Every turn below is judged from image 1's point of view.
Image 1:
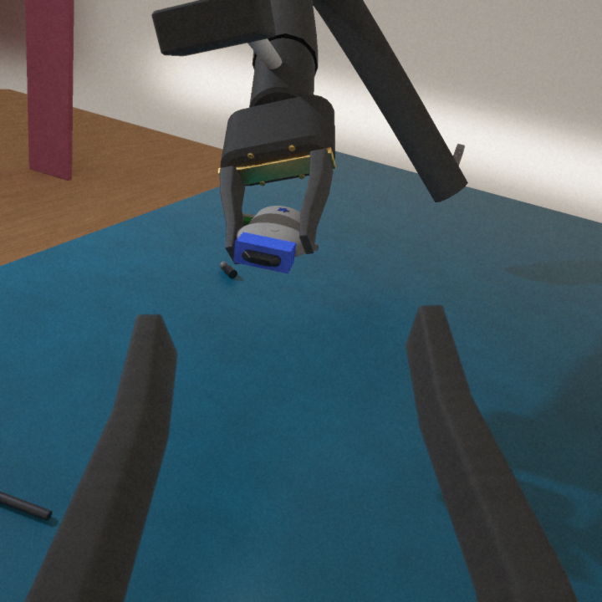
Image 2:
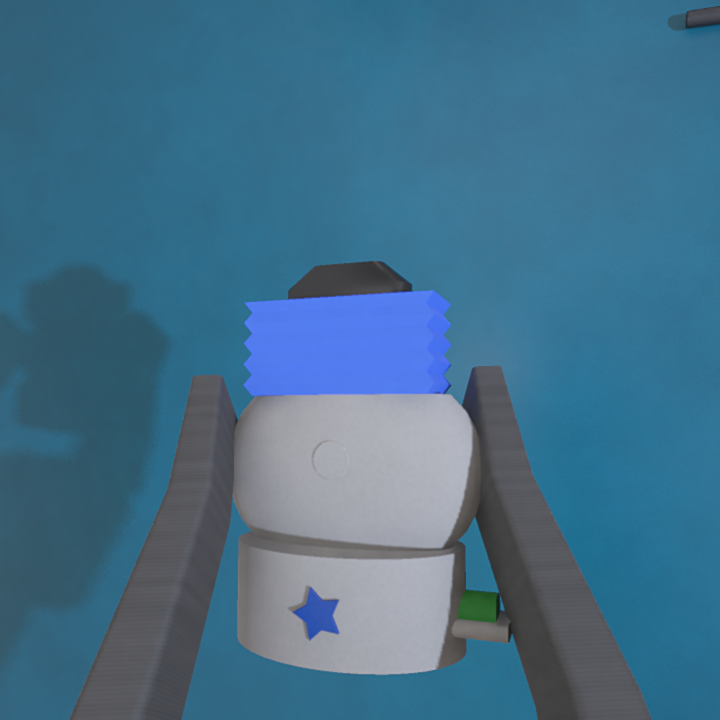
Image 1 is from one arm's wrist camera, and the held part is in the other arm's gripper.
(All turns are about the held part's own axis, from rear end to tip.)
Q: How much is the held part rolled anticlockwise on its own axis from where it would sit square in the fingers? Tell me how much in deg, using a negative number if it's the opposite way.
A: -20.3

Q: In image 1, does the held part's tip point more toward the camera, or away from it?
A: toward

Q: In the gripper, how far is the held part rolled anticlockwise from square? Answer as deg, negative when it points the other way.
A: -20.3
